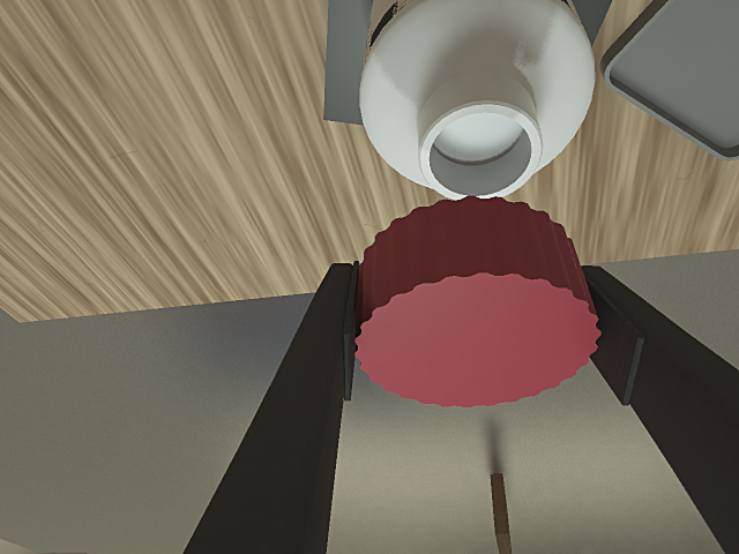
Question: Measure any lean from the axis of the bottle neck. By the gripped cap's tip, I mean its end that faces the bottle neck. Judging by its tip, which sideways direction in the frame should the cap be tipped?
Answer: Right
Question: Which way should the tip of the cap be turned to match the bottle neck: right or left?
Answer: Right
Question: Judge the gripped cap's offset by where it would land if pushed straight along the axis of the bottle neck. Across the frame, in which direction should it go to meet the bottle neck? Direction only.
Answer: right
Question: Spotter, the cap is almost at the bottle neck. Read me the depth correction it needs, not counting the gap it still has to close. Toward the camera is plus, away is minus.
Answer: -18.9 mm
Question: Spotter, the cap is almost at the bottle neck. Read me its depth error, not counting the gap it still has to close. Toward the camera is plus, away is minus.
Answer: +18.9 mm
